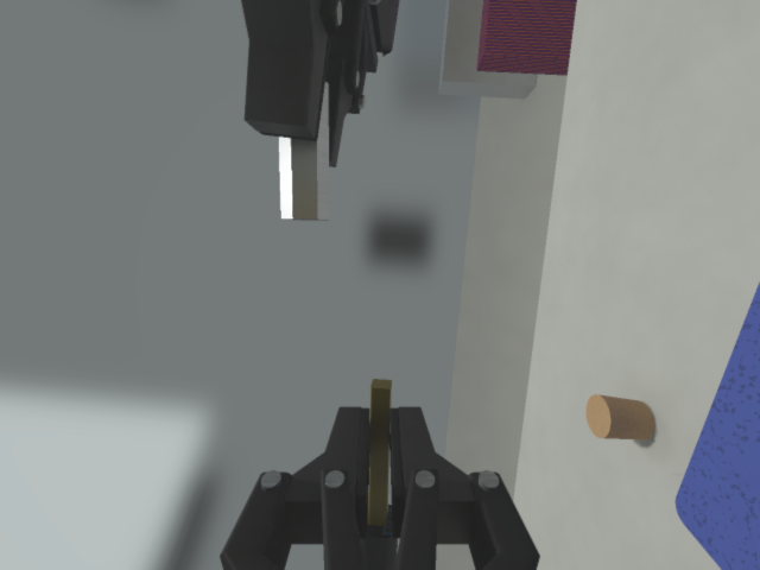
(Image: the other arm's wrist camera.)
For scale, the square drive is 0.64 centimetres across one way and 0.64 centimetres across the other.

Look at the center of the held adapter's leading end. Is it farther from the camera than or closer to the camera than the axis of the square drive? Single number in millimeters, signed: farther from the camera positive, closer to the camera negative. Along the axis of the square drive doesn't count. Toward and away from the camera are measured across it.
3.7
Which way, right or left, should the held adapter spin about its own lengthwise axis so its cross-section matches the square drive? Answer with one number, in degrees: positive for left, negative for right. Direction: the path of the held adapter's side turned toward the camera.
-13
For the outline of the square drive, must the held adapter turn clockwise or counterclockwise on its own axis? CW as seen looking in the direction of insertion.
counterclockwise
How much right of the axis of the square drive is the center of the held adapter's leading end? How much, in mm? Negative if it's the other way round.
-23.5
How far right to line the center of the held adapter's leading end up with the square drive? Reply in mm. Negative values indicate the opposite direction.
23.5
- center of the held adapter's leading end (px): [305, 220]
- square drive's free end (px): [381, 383]
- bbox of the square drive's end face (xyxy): [370, 378, 391, 389]
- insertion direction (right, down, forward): [-0.02, 0.98, 0.18]
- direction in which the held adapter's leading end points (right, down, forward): [-0.02, 0.98, 0.18]
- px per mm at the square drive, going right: 3.1
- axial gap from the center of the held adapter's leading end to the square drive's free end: 51.4 mm
